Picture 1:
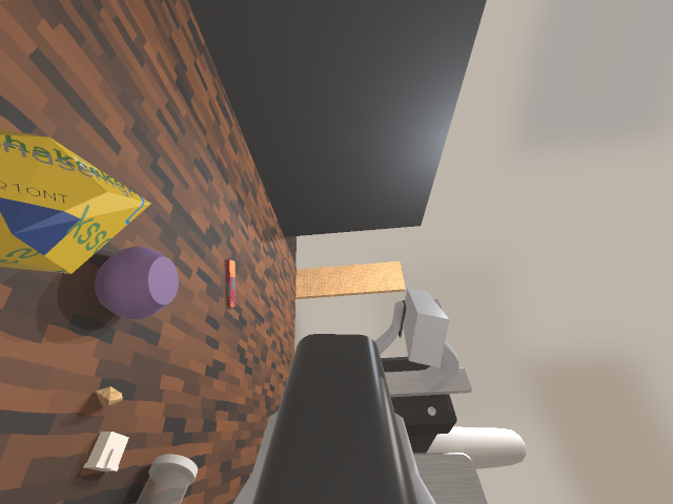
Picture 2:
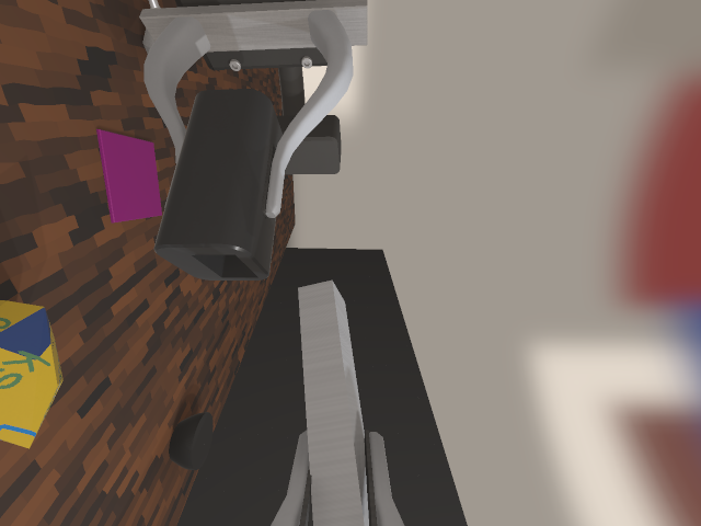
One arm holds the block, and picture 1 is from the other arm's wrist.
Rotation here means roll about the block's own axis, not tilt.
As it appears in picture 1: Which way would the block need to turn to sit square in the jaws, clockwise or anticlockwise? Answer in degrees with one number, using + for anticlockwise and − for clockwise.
13
